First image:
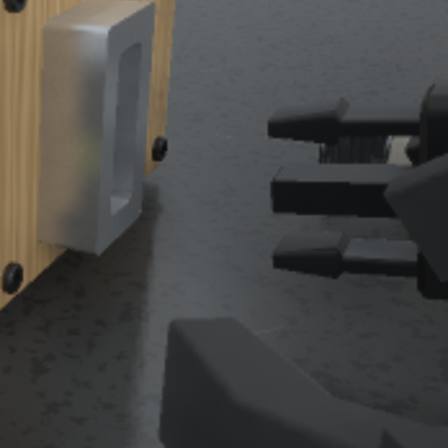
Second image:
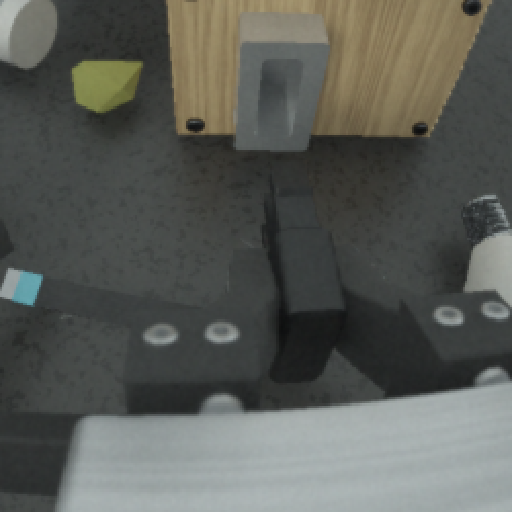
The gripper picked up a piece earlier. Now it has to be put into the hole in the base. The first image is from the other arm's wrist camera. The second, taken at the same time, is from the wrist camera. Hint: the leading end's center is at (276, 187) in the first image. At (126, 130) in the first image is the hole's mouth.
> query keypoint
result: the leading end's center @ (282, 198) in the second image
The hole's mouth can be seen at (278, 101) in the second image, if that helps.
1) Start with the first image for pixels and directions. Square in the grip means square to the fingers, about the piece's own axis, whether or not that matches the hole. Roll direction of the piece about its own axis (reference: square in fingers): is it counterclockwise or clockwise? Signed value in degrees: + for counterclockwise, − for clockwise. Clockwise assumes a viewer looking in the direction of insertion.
0.0
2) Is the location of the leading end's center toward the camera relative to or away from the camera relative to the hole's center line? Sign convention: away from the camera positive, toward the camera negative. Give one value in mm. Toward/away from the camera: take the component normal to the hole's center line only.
1.8
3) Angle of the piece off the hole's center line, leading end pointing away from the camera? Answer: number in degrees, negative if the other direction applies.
0.8
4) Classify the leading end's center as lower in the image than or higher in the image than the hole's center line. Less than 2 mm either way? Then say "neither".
lower
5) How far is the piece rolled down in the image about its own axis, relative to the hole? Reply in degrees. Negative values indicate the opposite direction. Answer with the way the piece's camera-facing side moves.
0.0
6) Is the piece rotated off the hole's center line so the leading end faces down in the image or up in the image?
down
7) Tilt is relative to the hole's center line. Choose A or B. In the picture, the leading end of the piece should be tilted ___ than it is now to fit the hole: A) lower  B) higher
B
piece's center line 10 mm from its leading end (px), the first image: (348, 189)
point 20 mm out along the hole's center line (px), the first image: (253, 149)
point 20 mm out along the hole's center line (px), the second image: (284, 168)
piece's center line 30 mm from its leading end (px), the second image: (300, 316)
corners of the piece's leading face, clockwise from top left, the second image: (268, 161), (306, 160), (293, 229), (260, 230)
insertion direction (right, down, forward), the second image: [0.01, -0.85, 0.53]
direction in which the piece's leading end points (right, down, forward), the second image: [-0.03, -0.76, 0.65]
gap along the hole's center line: 24.1 mm
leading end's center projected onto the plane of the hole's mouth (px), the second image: (274, 116)
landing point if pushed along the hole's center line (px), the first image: (123, 162)
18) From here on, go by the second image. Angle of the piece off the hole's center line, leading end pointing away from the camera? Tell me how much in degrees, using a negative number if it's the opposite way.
7.6
